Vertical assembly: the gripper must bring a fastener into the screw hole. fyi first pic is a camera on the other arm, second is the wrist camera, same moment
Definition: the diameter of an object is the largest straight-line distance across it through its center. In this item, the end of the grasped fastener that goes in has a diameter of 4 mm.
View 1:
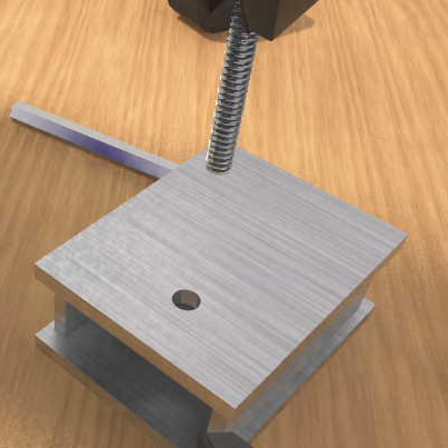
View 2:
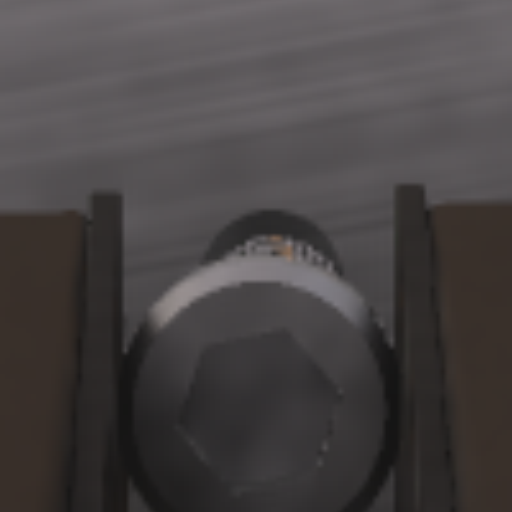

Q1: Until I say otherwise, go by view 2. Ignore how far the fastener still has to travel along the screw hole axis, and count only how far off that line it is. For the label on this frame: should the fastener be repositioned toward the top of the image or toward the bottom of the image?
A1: Bottom

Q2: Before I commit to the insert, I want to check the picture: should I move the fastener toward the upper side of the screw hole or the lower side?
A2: Move it toward the lower side in the picture.

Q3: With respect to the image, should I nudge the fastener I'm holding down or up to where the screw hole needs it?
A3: down
